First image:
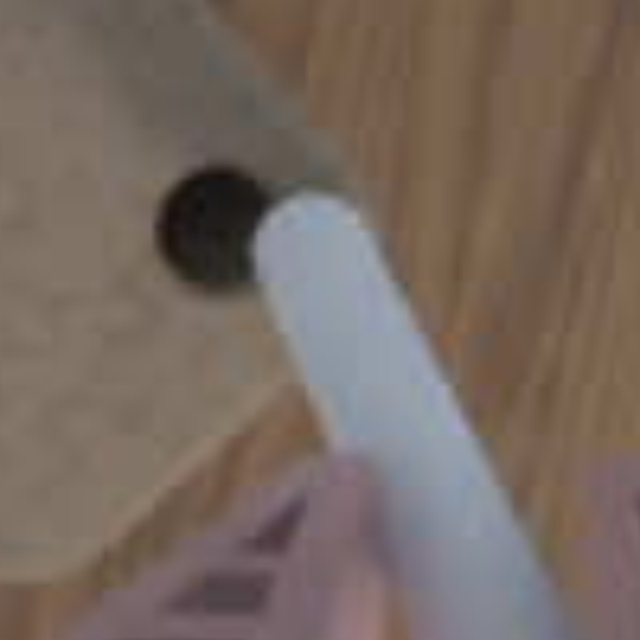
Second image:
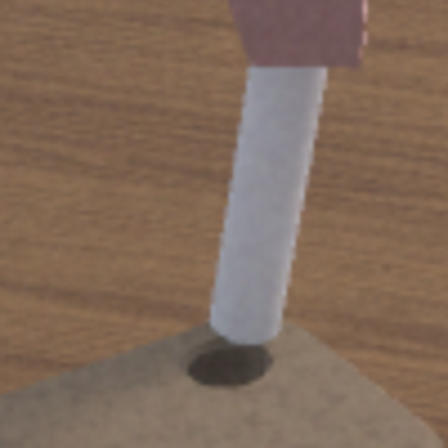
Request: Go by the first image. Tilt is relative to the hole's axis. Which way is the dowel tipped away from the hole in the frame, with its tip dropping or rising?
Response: rising
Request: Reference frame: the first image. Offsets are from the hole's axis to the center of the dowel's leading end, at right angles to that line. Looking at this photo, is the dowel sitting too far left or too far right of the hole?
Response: It's sitting too far right.
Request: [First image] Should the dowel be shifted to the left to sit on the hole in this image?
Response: Yes
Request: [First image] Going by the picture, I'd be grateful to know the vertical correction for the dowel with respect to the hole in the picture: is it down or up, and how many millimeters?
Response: Up, 1.3 mm
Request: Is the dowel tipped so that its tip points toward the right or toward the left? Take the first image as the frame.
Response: Its tip points toward the right.
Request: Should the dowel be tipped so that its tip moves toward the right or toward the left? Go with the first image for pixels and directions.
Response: Its tip should move toward the left.
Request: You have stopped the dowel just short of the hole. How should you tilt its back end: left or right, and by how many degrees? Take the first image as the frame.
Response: Right, 2°
